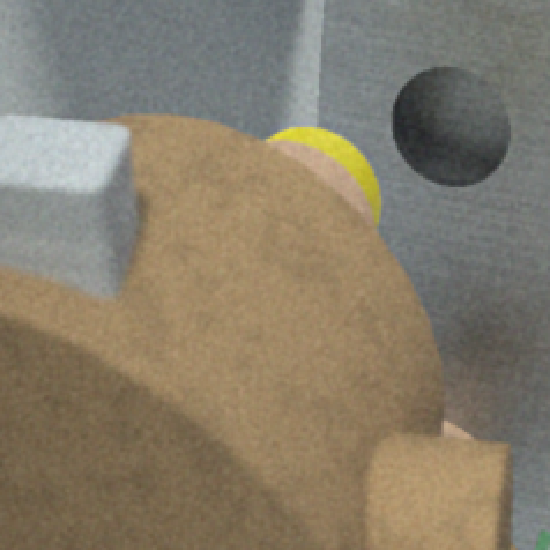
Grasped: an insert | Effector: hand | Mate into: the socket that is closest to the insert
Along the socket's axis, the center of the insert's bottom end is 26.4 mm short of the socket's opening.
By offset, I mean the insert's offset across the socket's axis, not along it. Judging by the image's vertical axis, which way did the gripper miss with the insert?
Up
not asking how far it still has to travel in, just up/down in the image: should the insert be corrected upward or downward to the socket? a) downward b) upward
a
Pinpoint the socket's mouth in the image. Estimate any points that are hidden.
(449, 128)
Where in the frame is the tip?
(314, 194)
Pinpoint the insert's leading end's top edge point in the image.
(300, 128)
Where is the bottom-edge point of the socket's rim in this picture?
(459, 187)
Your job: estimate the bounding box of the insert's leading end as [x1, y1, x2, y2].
[252, 127, 378, 256]
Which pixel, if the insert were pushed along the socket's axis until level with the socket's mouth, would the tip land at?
(390, 117)
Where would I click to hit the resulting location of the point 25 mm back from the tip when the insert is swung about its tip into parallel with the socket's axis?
(215, 302)
